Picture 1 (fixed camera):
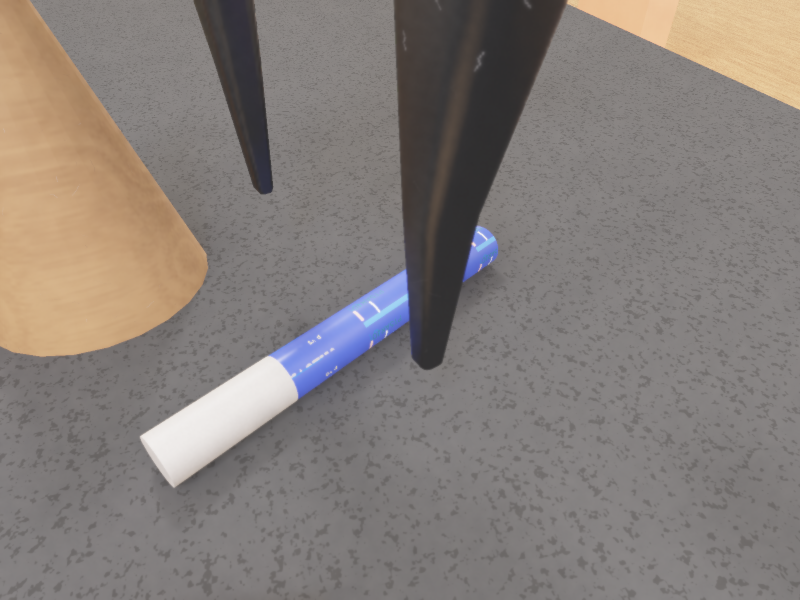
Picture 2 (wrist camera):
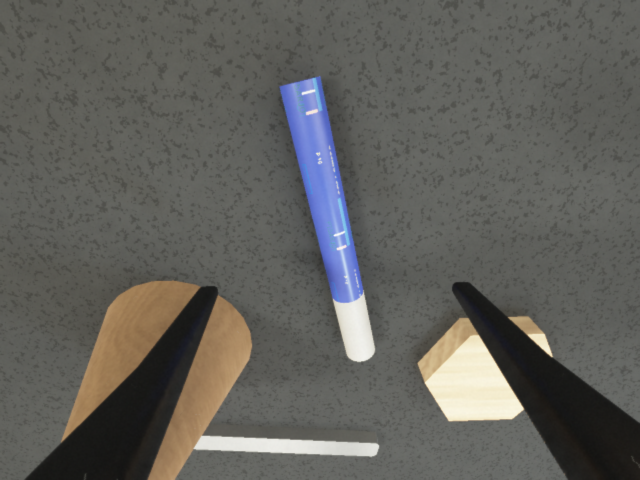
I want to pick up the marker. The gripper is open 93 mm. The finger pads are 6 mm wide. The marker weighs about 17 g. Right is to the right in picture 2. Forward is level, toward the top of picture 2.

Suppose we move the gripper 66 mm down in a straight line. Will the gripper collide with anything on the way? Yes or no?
Yes
